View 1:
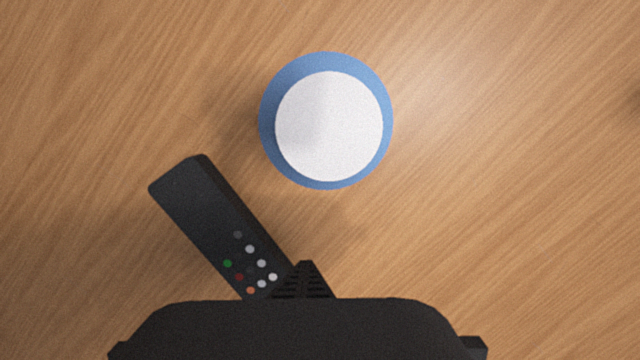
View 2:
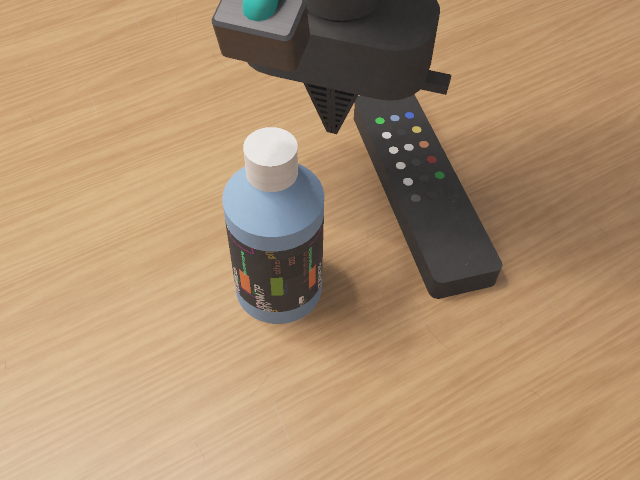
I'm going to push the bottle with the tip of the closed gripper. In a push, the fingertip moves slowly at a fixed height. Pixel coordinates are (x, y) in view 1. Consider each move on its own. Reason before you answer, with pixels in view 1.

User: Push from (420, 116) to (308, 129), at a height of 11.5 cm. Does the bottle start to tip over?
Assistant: Center of mass: (324, 123)
The push is 11.5 cm up, and the edge of the base is 2.9 cm past the center of mass.
Tipping takes table friction over about 0.3, and most tables have more.
Answer: Yes.

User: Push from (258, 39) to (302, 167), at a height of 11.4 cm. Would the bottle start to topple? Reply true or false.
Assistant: Center of mass: (324, 123)
The push is 11.4 cm up, and the edge of the base is 2.9 cm past the center of mass.
Tipping takes table friction over about 0.3, and most tables have more.
Answer: true
